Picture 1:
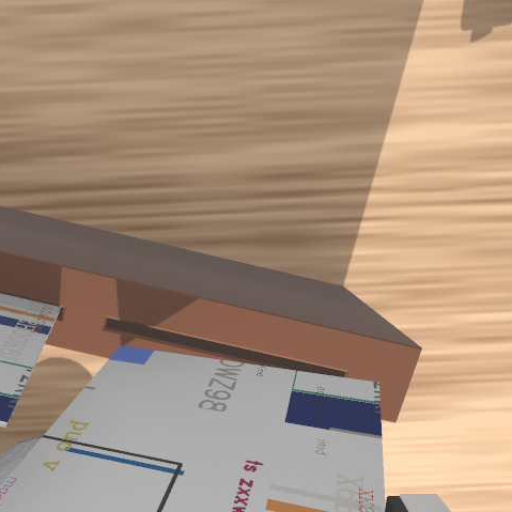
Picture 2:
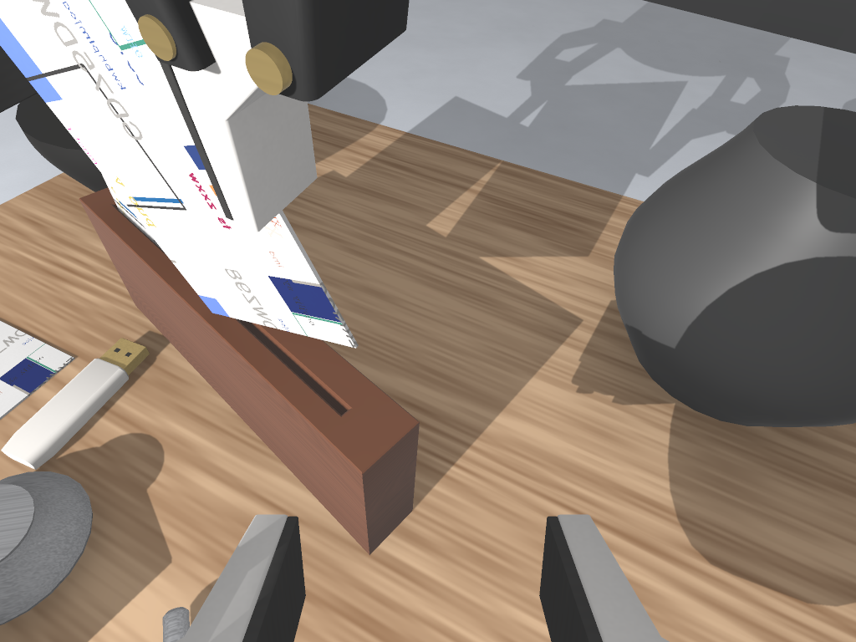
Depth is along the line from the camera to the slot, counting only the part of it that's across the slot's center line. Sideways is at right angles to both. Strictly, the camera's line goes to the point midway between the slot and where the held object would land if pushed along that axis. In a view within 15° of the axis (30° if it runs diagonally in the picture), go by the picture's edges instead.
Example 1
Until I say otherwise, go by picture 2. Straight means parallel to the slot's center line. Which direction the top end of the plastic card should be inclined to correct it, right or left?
It should be inclined to the right.
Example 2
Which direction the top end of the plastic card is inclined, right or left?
It is inclined to the left.
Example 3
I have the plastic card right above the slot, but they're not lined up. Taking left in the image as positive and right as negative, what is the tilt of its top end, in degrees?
17°
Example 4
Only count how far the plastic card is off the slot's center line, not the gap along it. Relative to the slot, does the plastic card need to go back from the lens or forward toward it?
Back from the lens, 1 mm.
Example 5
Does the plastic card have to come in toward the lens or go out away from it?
out
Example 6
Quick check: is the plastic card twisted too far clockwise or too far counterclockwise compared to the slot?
counterclockwise
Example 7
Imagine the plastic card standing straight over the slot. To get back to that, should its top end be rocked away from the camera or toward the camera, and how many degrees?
Toward the camera, 12 degrees.
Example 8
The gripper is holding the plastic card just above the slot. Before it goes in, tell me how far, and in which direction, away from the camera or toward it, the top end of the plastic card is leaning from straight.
12 degrees, away from the camera
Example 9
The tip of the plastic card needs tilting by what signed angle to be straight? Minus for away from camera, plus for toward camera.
-12°
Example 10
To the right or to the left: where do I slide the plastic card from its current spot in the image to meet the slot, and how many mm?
To the left, 2 mm
